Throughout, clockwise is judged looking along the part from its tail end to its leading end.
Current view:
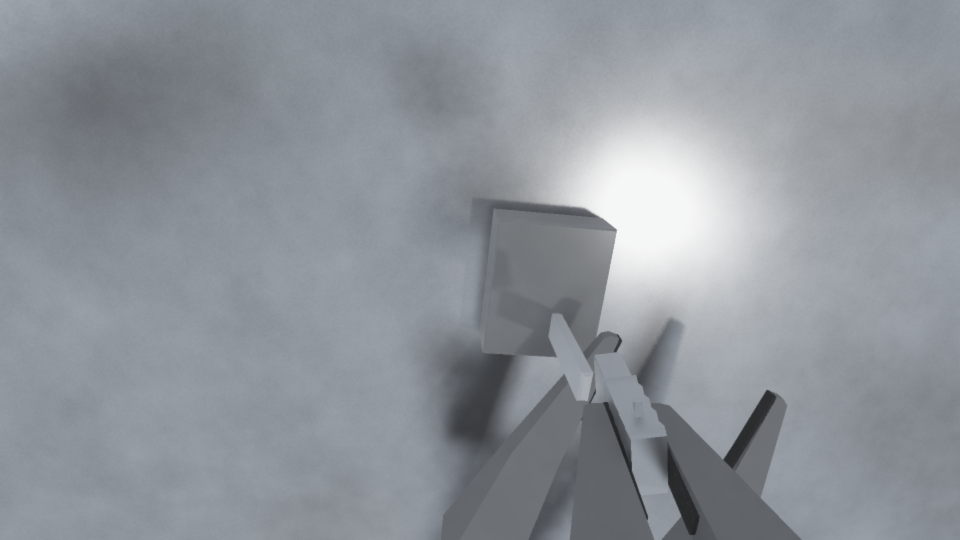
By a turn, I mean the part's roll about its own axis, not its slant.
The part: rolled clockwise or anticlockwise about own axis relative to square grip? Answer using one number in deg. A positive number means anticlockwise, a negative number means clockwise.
8
